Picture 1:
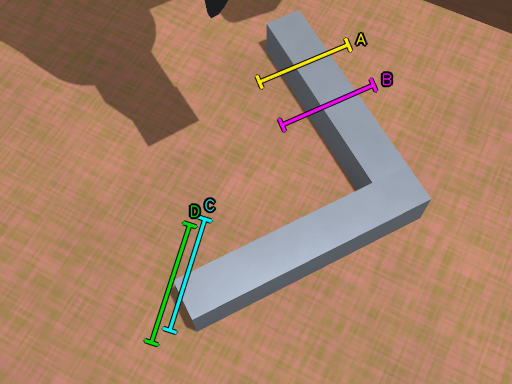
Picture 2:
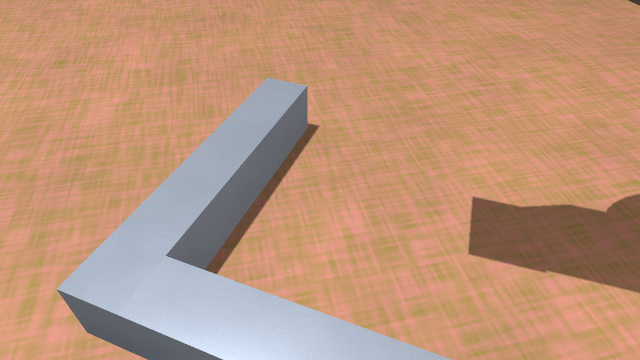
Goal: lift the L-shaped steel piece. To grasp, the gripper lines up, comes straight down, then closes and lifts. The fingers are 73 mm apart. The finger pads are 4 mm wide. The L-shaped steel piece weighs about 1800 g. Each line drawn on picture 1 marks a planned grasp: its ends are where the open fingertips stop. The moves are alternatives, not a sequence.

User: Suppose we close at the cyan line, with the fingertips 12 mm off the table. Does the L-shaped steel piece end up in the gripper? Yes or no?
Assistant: No

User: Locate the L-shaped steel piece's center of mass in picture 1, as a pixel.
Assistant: [317, 176]

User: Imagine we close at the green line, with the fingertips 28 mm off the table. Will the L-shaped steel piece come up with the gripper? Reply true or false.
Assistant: false
